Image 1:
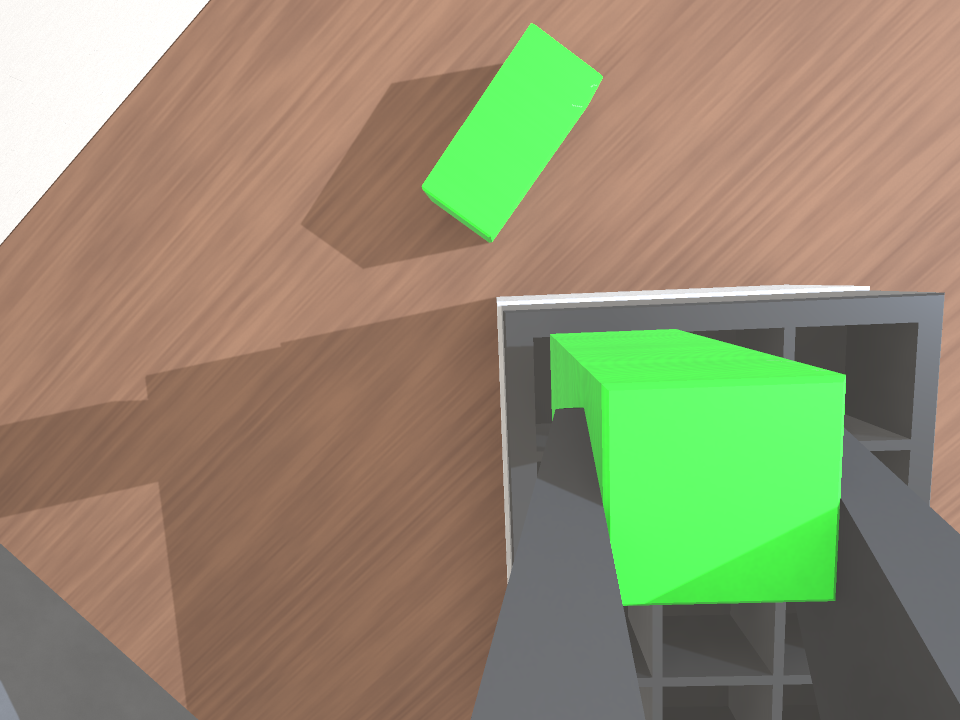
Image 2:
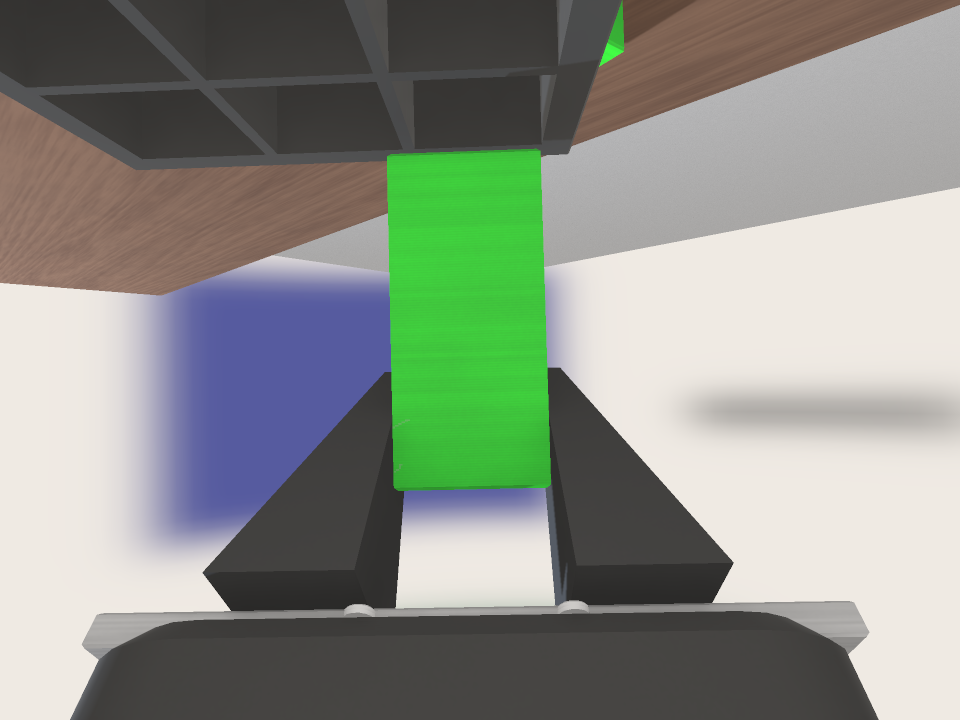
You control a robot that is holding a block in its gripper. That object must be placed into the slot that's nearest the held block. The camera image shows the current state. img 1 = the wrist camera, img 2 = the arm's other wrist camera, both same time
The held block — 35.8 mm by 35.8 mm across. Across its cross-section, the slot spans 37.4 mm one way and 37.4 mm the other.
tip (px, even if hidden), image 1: [612, 392]
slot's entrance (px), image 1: [593, 393]
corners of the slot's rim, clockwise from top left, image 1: [533, 337], [652, 332], [652, 447], [536, 451]
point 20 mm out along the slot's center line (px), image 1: [605, 407]
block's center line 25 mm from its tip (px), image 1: [633, 412]
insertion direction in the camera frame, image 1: [0.03, -0.14, 0.99]
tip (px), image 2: [466, 177]
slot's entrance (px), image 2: [476, 116]
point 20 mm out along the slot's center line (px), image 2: [478, 192]
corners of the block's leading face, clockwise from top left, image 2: [391, 154], [536, 148], [526, 196], [412, 200]
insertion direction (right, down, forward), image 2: [-0.03, -1.00, 0.04]
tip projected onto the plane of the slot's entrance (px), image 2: [465, 123]
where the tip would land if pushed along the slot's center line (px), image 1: [602, 382]
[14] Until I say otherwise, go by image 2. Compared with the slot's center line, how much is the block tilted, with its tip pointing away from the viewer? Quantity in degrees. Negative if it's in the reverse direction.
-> 0
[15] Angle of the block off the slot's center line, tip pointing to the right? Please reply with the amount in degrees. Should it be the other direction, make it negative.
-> 0
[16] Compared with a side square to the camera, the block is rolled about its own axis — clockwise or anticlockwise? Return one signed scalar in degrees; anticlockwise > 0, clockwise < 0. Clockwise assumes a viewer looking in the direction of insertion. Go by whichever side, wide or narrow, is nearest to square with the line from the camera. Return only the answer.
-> 2
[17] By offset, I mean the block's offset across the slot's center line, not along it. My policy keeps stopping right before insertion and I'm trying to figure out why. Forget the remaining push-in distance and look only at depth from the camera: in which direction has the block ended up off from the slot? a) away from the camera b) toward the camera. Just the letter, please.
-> a
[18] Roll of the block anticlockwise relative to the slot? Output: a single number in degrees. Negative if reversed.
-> 0
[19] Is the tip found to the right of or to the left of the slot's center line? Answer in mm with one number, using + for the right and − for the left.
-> -3
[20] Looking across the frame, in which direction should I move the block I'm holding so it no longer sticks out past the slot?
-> To the right.
